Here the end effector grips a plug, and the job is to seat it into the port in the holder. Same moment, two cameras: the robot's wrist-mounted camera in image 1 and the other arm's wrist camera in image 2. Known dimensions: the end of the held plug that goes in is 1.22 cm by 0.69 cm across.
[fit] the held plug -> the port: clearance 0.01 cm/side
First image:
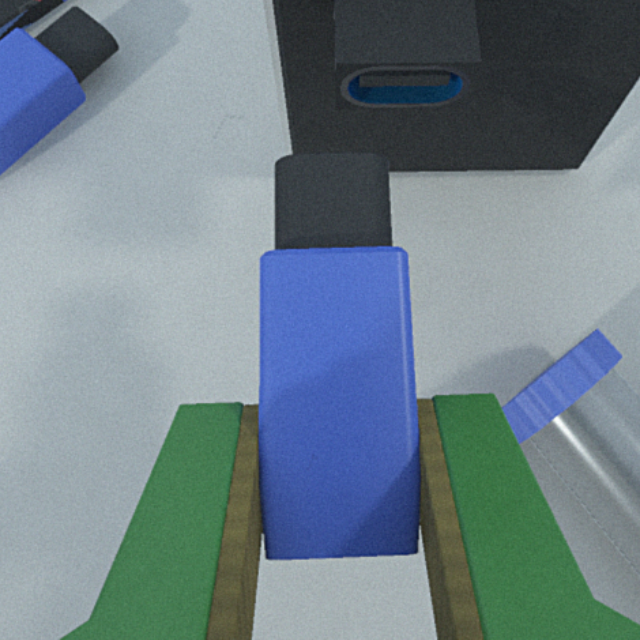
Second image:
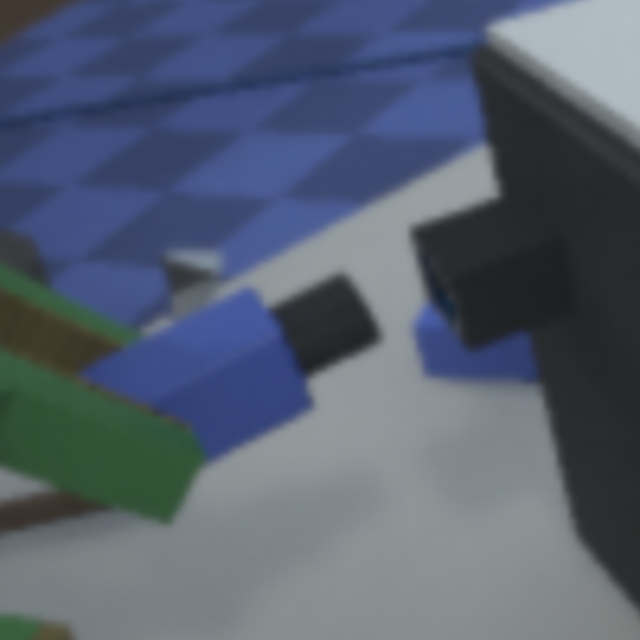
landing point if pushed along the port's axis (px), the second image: x=420, y=283
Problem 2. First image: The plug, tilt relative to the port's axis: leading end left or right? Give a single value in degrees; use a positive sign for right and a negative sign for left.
0
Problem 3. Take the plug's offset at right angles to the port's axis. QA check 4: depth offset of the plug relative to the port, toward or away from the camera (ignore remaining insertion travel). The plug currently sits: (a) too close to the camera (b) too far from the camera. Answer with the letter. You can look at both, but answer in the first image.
b
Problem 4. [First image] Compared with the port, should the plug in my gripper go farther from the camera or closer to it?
It should go closer to the camera.
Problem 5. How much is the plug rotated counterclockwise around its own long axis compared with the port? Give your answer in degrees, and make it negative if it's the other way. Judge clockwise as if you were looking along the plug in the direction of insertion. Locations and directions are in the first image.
0
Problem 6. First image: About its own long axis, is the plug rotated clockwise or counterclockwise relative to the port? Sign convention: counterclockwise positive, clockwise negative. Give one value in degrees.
0
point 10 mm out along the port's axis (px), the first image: x=410, y=170
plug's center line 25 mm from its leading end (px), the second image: x=176, y=400
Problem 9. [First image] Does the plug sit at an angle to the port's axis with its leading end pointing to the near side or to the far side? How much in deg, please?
near side, 8°
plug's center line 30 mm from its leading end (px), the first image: x=339, y=461
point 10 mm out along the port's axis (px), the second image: x=356, y=318
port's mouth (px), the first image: x=404, y=87
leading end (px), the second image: x=362, y=304
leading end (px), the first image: x=331, y=161
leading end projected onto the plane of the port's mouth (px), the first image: x=330, y=101
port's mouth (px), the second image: x=437, y=288
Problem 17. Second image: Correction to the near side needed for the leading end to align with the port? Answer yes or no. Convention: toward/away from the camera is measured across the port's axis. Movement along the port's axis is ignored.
yes
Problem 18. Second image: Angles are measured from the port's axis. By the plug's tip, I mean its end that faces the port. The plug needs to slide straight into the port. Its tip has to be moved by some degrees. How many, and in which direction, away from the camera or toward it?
3 degrees, away from the camera.
